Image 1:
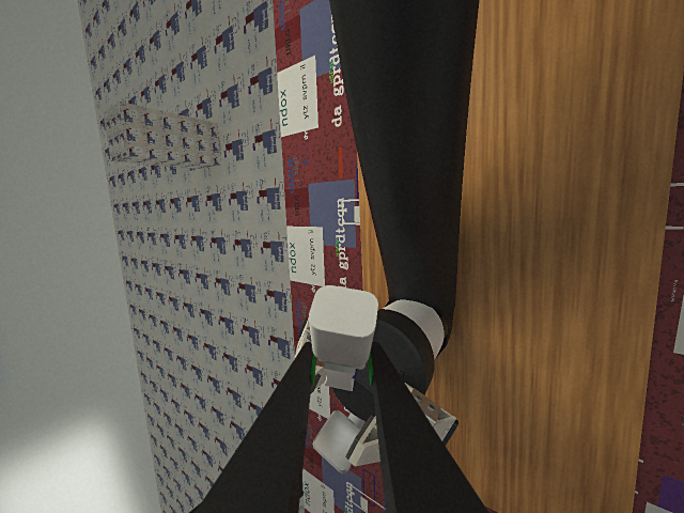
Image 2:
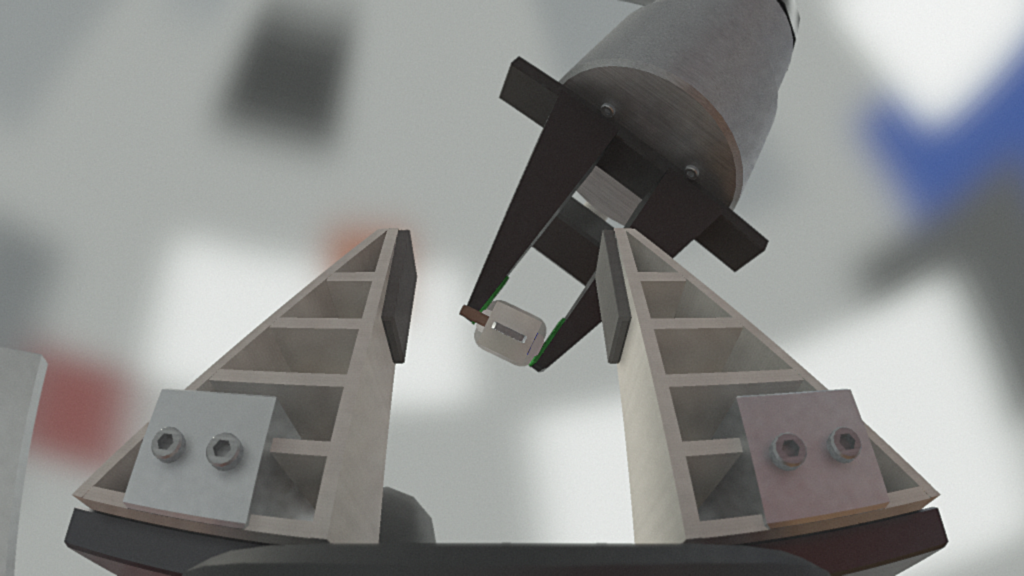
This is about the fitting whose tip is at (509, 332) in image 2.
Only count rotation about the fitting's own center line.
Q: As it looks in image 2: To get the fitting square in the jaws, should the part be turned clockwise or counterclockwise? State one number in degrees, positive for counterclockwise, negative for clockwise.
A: -11
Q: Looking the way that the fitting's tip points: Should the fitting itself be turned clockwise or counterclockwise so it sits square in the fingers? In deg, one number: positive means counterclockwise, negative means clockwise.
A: 11
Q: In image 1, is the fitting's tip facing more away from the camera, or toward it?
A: away
